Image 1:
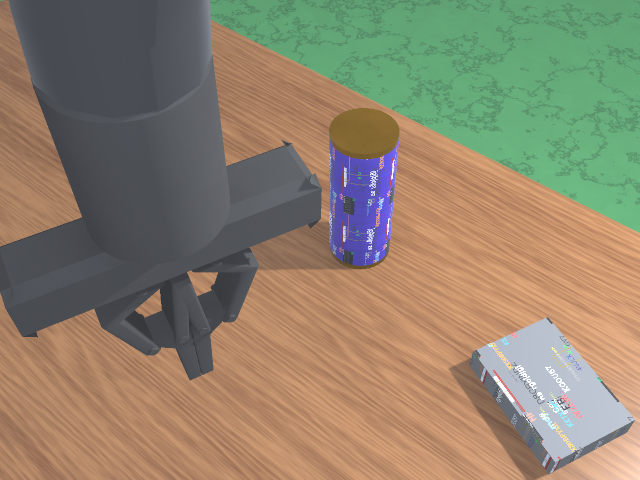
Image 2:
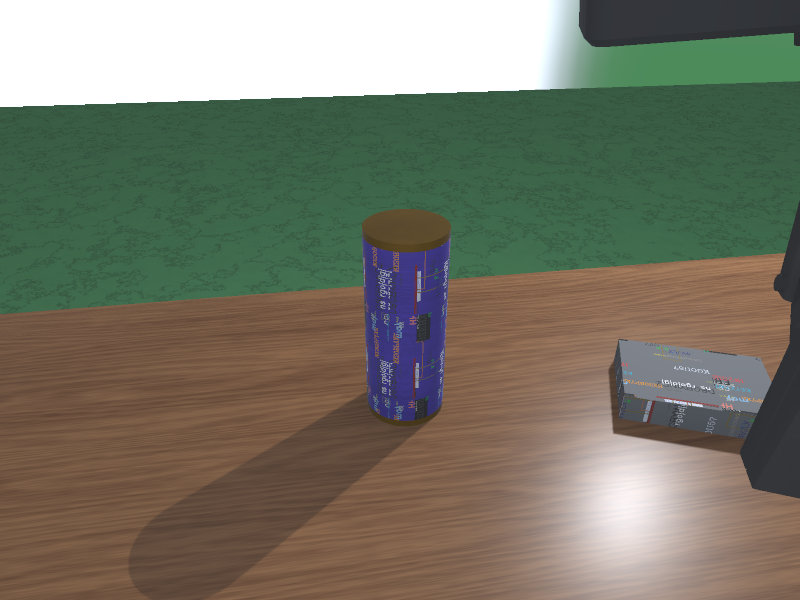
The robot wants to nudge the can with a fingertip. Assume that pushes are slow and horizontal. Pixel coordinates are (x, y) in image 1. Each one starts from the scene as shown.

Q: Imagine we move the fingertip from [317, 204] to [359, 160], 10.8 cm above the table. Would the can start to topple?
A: Yes

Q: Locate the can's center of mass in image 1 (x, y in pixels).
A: [361, 193]

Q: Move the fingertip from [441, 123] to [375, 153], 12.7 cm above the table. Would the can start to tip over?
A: Yes.
